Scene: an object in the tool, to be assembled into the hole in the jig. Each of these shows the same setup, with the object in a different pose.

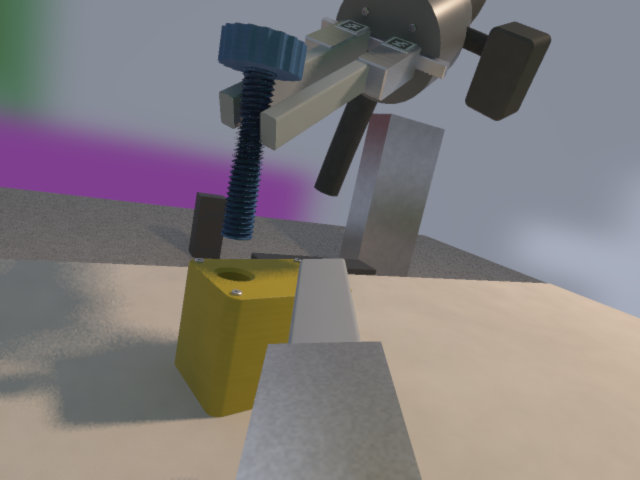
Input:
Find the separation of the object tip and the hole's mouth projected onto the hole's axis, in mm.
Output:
21 mm

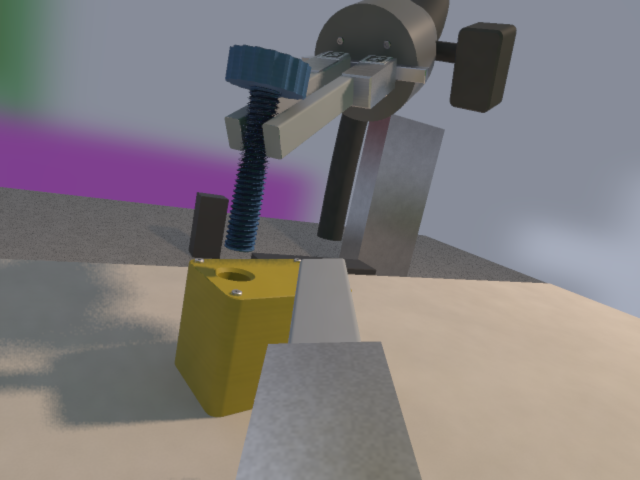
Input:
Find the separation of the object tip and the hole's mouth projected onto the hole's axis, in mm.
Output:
14 mm

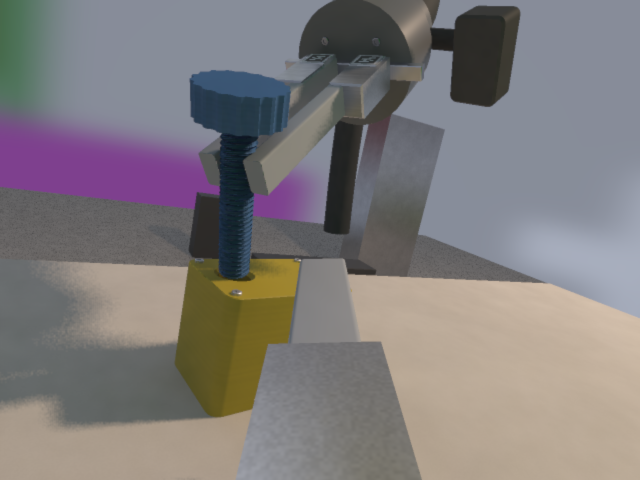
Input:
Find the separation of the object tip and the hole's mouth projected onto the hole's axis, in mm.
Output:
3 mm

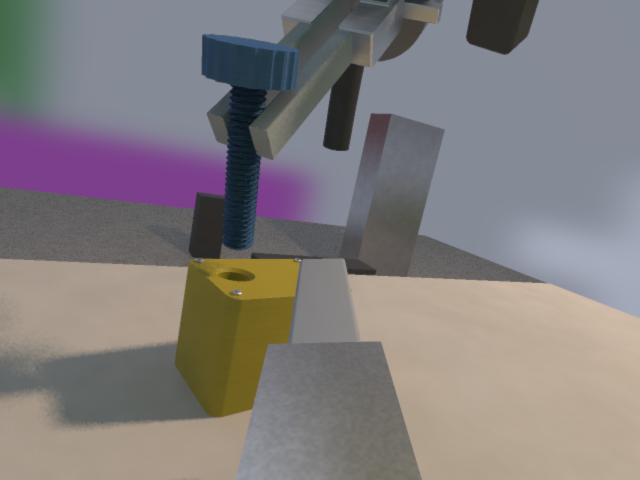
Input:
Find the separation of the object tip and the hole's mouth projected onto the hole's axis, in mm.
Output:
17 mm

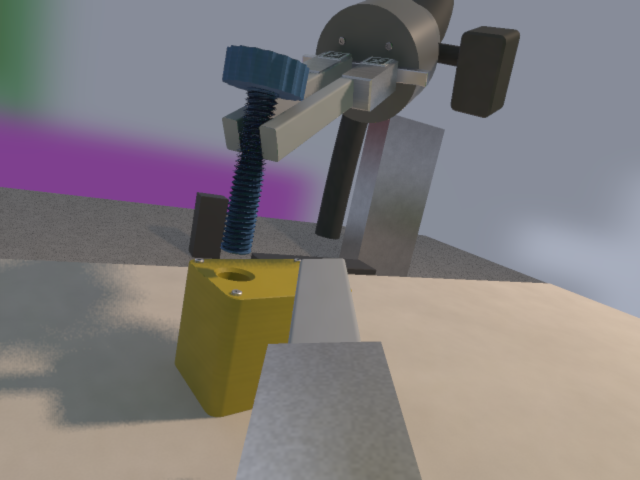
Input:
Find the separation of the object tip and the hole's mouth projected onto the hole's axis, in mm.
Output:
13 mm

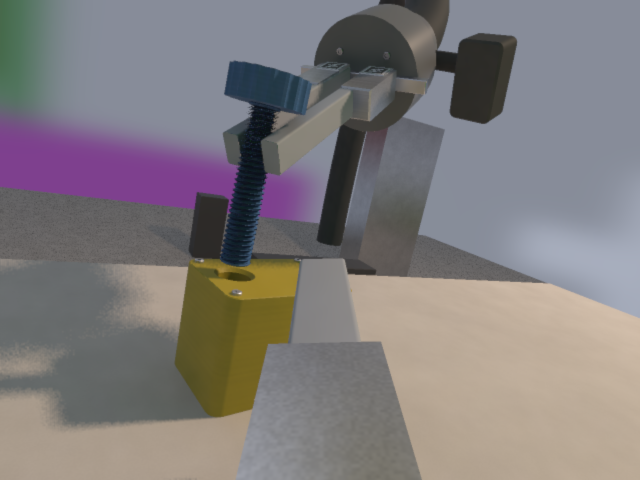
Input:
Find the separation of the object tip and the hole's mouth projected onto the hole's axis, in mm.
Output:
7 mm

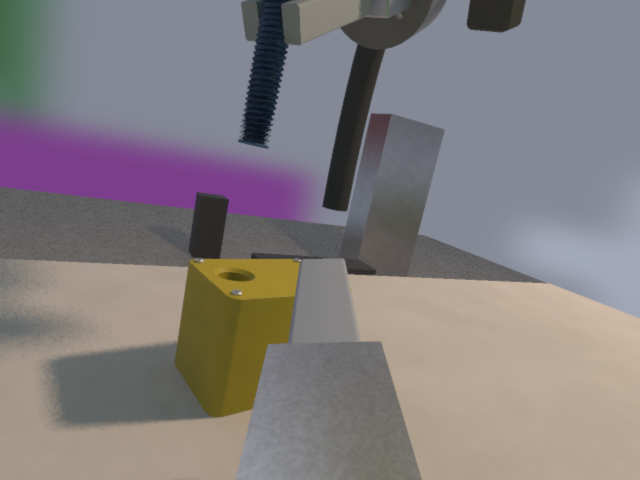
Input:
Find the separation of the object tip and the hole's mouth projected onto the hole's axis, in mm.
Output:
66 mm

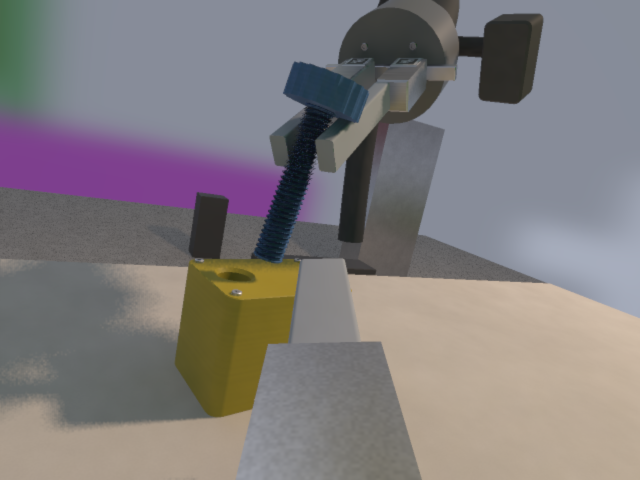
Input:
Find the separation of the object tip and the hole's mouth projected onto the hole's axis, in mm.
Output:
12 mm
